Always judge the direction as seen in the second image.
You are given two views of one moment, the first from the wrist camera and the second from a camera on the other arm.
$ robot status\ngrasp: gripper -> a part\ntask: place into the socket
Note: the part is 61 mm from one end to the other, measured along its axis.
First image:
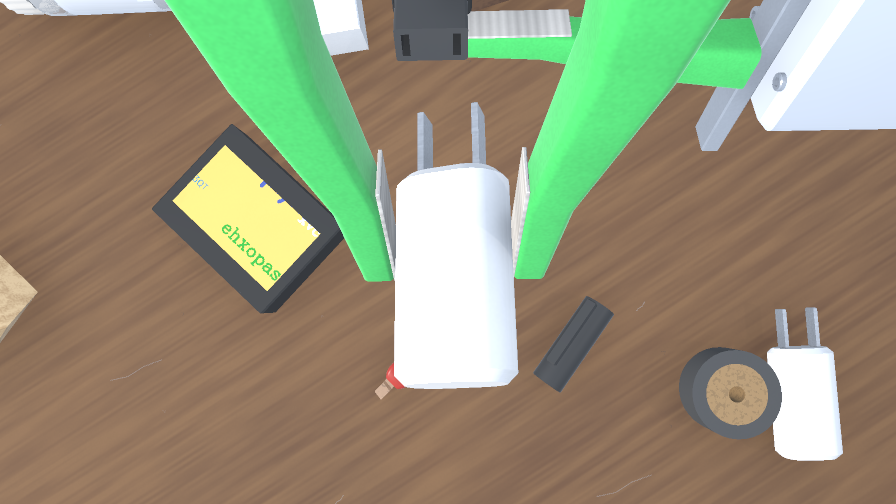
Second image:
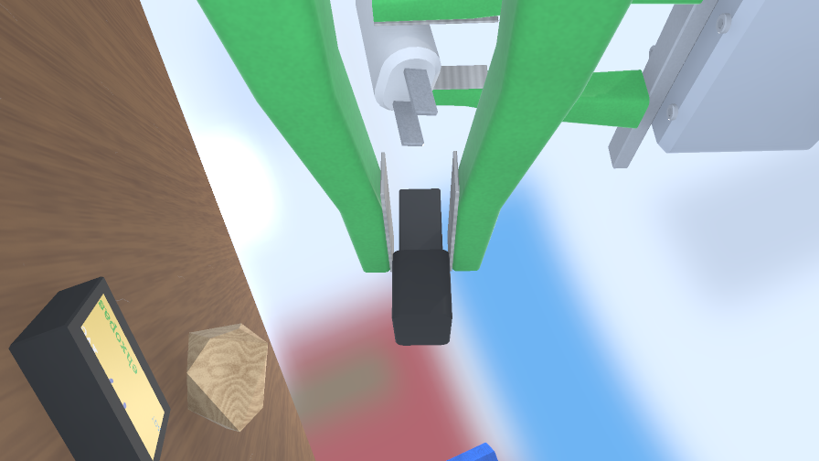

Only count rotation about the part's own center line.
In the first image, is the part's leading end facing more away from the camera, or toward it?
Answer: Away
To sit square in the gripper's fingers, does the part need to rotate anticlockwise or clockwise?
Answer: Anticlockwise
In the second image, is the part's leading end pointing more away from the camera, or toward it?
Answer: Toward
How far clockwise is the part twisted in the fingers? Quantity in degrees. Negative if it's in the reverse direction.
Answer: 17.0
